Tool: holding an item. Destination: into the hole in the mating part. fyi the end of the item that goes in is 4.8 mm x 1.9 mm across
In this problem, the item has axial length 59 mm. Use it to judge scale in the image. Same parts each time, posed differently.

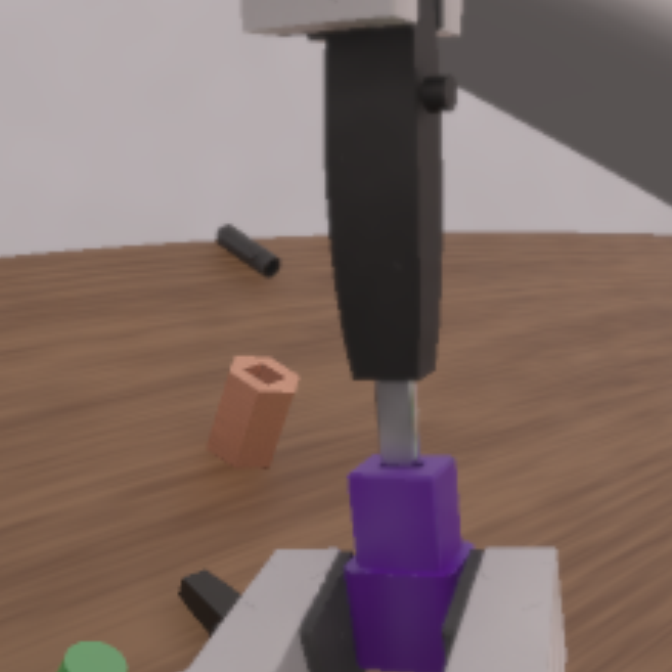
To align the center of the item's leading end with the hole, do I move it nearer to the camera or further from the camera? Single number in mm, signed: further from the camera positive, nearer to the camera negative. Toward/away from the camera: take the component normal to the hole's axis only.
+0.2
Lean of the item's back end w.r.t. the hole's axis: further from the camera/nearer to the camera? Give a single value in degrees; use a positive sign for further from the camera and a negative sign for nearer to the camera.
0

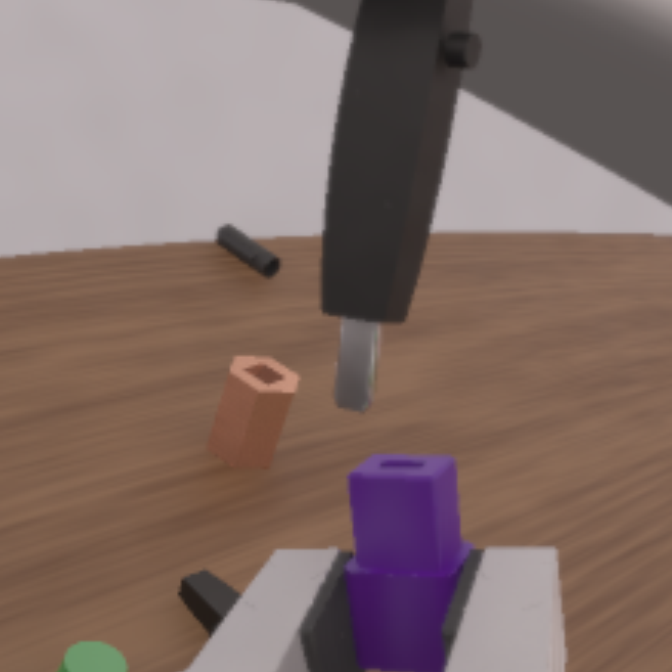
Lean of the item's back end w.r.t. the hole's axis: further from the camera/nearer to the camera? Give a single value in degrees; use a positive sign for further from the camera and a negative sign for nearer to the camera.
+4

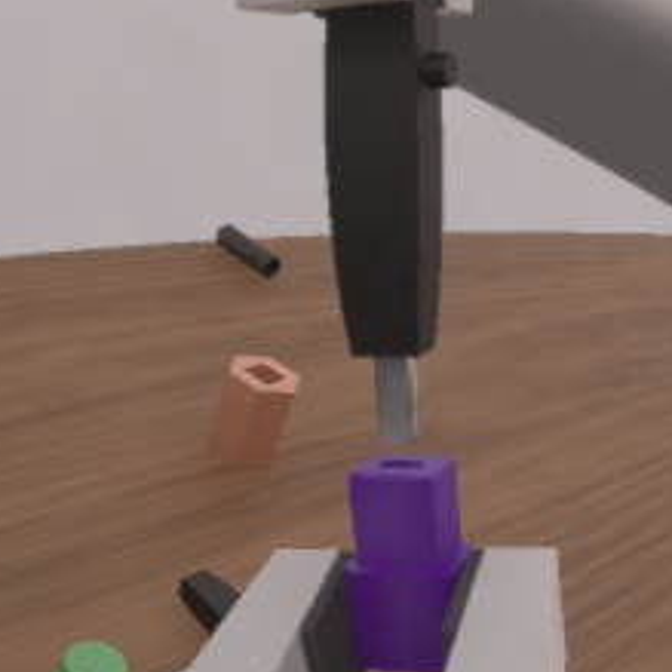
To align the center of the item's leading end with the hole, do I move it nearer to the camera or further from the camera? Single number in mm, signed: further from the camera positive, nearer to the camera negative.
0.0
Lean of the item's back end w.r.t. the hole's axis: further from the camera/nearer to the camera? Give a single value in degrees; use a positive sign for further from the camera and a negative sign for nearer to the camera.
0

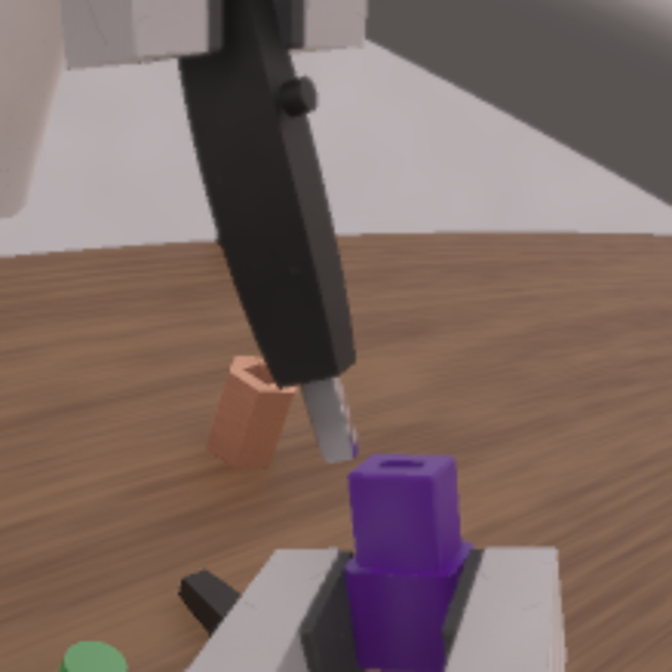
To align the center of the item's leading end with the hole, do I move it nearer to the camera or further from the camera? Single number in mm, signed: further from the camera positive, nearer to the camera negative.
-2.8

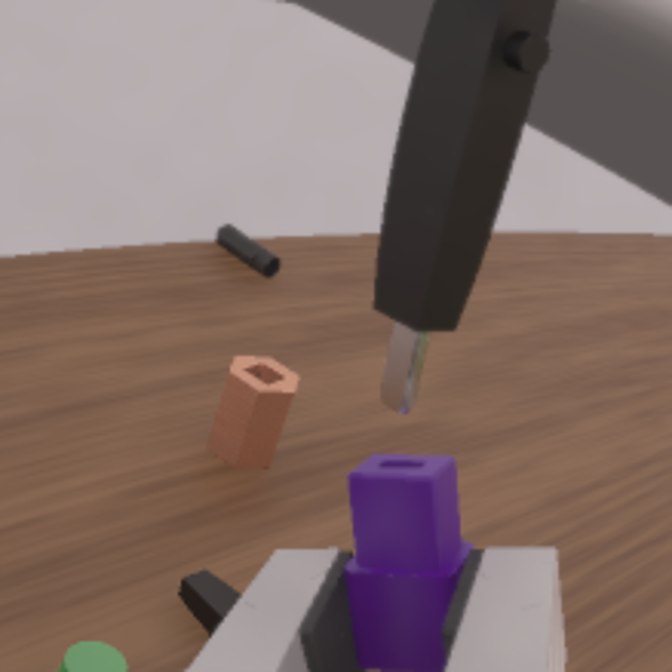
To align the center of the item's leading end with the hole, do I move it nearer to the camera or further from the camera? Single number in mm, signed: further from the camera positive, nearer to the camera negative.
+1.2
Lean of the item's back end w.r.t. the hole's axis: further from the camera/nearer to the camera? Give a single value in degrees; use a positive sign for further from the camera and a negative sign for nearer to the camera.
-6

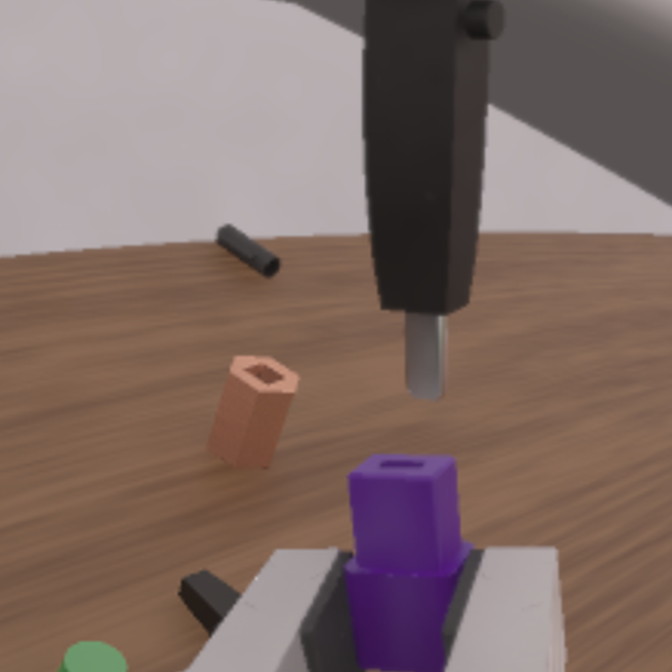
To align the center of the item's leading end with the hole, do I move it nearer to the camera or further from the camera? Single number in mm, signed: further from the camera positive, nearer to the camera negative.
+1.6
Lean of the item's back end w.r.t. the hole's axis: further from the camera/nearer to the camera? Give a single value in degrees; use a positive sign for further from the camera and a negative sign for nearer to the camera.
-5

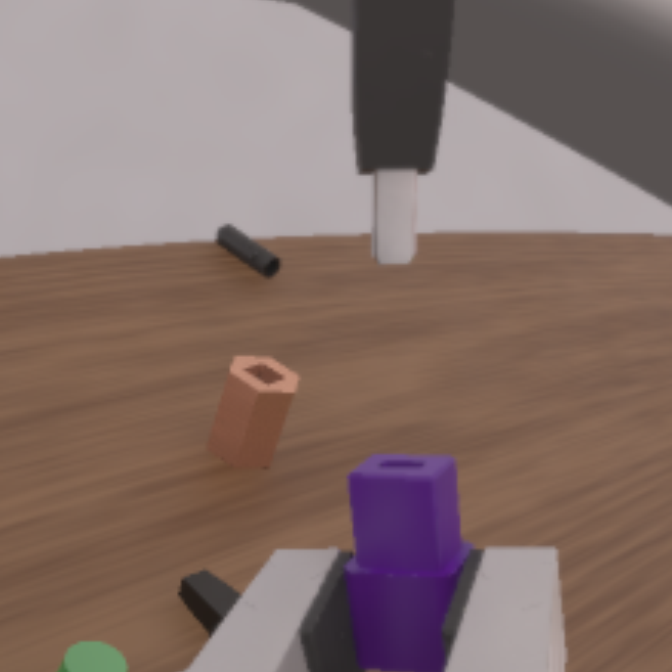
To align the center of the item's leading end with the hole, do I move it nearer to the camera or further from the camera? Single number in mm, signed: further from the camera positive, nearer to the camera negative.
-1.2
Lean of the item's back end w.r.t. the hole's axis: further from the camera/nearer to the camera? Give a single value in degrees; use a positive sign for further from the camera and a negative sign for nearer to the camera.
+8

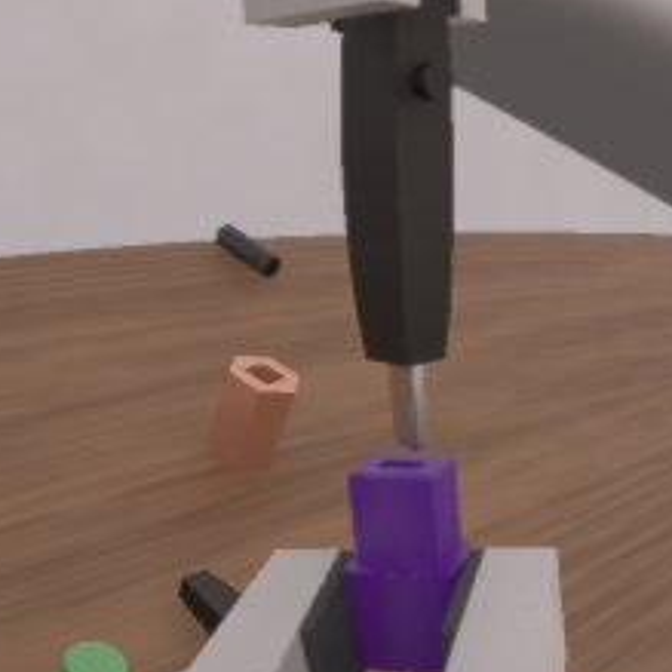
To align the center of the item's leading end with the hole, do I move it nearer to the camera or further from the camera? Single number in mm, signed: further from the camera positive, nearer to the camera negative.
-1.6
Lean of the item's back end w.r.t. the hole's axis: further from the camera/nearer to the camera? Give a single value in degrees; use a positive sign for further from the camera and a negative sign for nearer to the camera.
0
